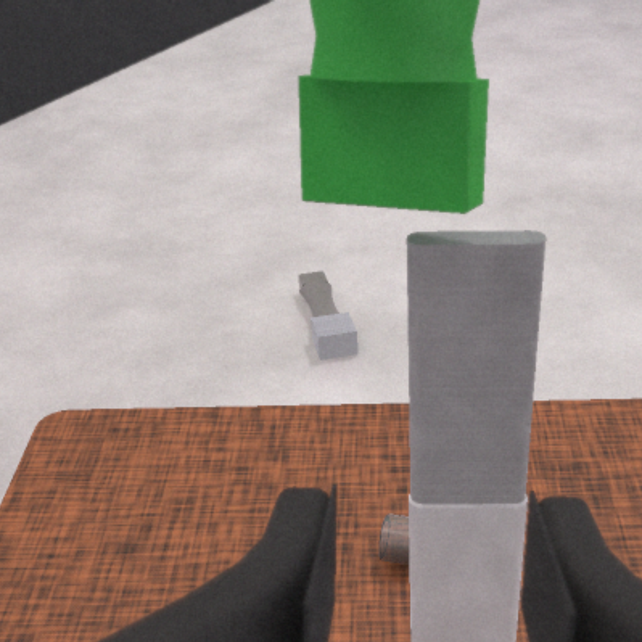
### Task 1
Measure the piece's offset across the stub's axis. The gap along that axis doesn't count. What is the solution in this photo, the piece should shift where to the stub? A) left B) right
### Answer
B
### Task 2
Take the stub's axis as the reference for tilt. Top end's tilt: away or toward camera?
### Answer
away
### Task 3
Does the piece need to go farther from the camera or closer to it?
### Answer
Closer to the camera, by 1.0 mm.
